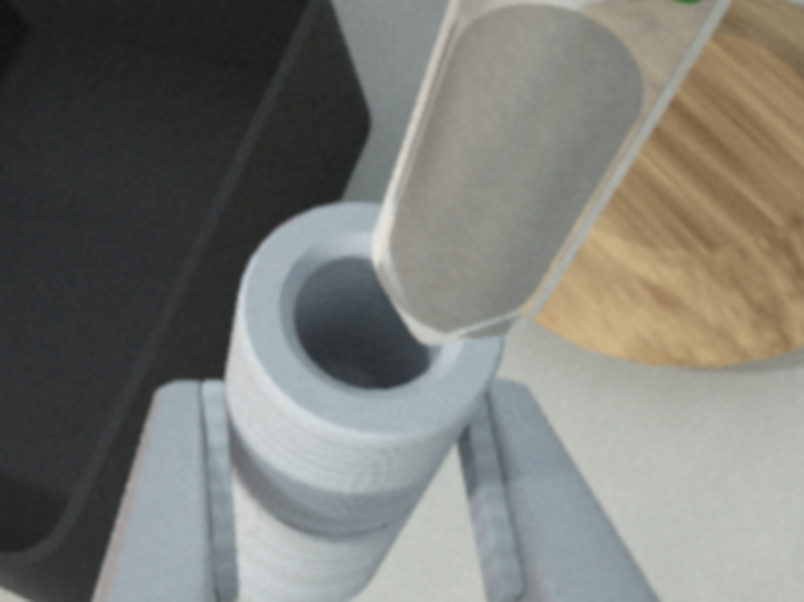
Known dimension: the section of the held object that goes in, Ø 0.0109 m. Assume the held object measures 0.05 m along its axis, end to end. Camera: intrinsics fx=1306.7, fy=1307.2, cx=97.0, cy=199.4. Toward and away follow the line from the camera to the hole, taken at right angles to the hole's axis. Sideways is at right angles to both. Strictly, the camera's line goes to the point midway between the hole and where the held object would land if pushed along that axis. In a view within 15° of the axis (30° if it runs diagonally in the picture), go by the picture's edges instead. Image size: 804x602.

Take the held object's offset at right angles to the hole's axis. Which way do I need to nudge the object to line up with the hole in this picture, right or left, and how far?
Left, 4.1 mm
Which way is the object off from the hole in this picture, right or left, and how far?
Right, 4.1 mm
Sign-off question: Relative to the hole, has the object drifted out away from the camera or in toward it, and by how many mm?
In toward the camera, 5.2 mm
